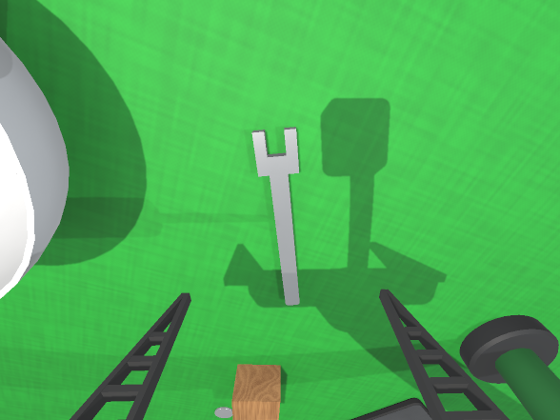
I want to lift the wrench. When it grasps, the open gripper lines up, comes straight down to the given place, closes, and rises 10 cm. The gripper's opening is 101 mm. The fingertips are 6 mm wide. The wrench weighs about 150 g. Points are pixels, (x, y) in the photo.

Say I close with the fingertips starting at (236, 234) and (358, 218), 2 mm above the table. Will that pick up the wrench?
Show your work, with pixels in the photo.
Way in: clear.
The fingers overlap it by 6 mm from their tips.
Width at the pads: 13 mm
Once gripped, the pads press on it head-on.
Weight: about 150 g
Center of mass: (284, 222), 6 mm horizontally from the middle of where it's gripped
The pads can hold that.
Answer: Yes
